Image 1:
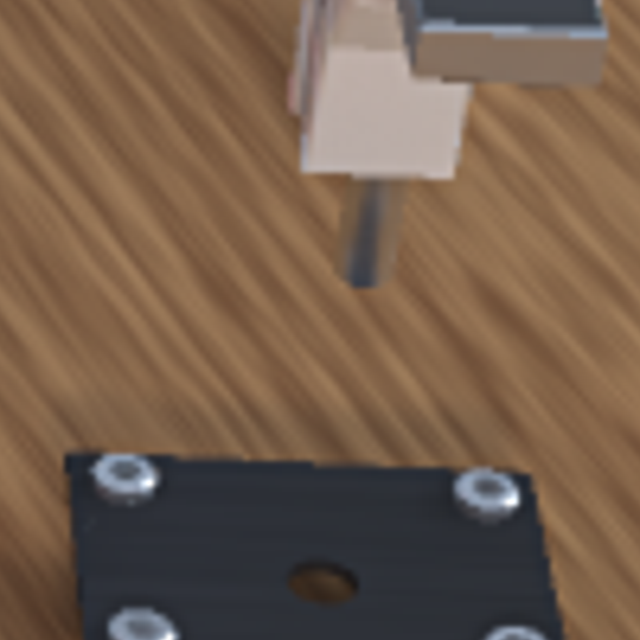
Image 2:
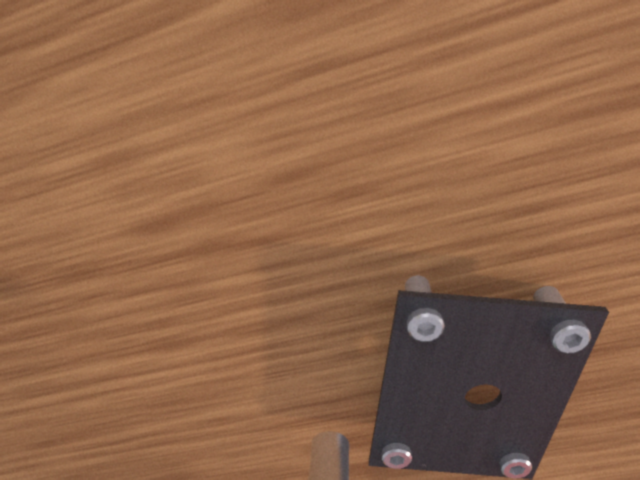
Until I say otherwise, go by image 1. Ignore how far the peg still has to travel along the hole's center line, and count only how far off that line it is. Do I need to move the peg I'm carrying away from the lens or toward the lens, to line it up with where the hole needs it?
I need to move it toward the lens.
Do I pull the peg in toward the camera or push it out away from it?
Pull it in toward the camera, 31 mm.
